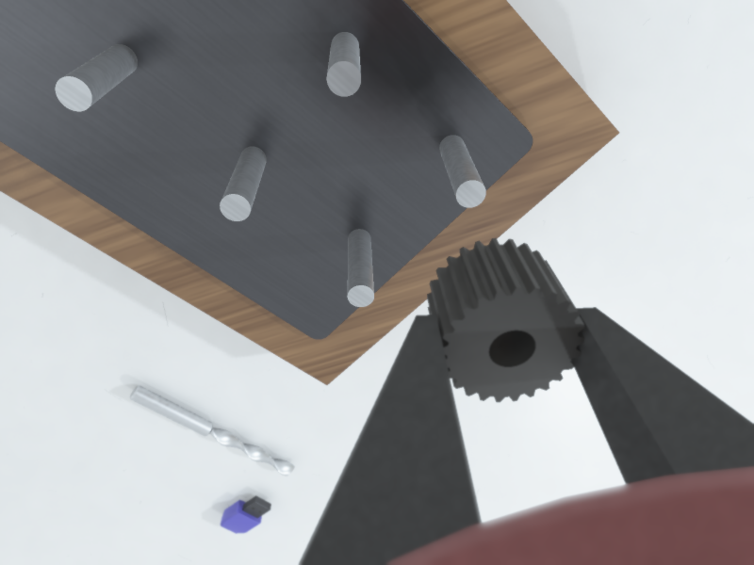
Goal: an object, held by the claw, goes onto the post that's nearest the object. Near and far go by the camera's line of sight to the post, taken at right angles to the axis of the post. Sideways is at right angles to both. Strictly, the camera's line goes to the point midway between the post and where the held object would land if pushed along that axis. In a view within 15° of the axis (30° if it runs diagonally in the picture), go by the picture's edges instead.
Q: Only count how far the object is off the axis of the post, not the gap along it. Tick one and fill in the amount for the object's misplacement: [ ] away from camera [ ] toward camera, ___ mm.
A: Away from camera, 1.1 mm
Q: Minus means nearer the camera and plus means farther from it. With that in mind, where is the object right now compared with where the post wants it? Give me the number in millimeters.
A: +1.1 mm
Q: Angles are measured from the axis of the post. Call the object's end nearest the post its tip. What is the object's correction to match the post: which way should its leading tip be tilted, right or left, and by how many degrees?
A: Right, 2 degrees
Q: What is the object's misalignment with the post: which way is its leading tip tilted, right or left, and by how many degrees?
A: Left, 2 degrees
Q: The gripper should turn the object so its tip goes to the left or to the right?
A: So the tip goes to the right.
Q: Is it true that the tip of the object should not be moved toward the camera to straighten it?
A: No
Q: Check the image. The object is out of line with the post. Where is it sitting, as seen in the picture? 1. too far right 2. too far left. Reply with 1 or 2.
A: 2
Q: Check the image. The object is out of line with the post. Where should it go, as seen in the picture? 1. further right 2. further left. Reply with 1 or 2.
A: 1
